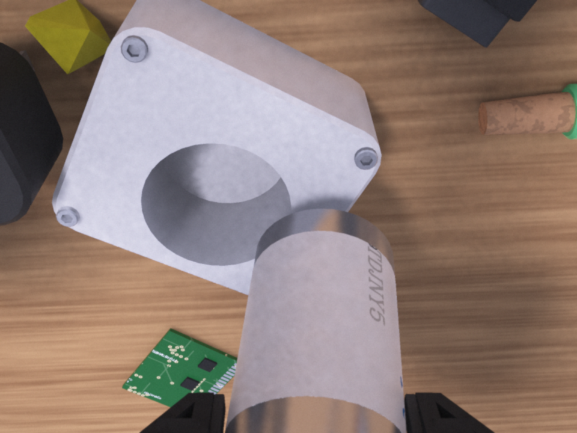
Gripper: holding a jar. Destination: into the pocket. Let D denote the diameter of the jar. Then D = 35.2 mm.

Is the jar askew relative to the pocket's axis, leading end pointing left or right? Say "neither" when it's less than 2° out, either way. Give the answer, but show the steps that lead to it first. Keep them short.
Leading end at [324, 256]
30 mm back along its center line: [319, 350]
If it were straight, that would be at [332, 343]
The difference has a component of 12.3 px left
At about 4.53 px/mm, that's 12.3 / 4.53 = 2.7 mm
Its rear end leans asin(2.7 / 30) = 5° that way, so its leading end points right
Final answer: right

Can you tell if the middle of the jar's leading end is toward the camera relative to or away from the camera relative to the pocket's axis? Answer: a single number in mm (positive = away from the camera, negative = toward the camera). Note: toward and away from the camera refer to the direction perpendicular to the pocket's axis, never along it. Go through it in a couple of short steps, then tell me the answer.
Leading end at [324, 256], pocket at [216, 208]
Gap along the axis ≈ 10.5 mm
Pushed straight in, it lands at [321, 231]
Its miss has a component of 20.6 px away from the camera
Scale that way ≈ 3.0 px/mm
Offset = 20.6 / 3.0 = 6.9 mm
Final answer: 6.9

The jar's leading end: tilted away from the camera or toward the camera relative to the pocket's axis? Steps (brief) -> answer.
If it were straight, the jar would be seen about 40° from end-on
It's seen about 44° from end-on
Its rear end leans 44 - 40 = 4° away from the camera, so its leading end points toward the camera
Final answer: toward
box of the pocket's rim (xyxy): [141, 143, 290, 265]
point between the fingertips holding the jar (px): [314, 400]
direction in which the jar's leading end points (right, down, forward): [0.08, -0.65, 0.76]
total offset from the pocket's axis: 29.2 mm
